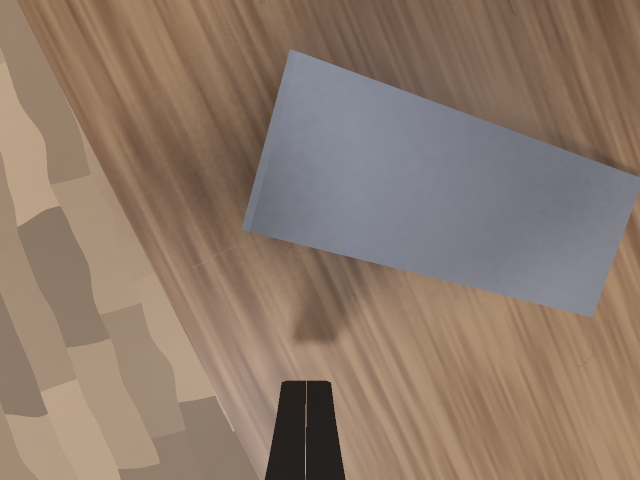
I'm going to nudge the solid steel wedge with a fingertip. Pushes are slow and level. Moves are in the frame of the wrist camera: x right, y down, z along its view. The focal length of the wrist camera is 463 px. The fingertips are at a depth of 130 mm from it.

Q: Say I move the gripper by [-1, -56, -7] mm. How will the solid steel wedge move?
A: It slides, and turns clockwise by about 15° (seen from above).

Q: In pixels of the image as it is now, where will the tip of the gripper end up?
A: [300, 183]

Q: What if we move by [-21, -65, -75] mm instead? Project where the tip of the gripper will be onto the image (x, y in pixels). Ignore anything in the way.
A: [108, 42]
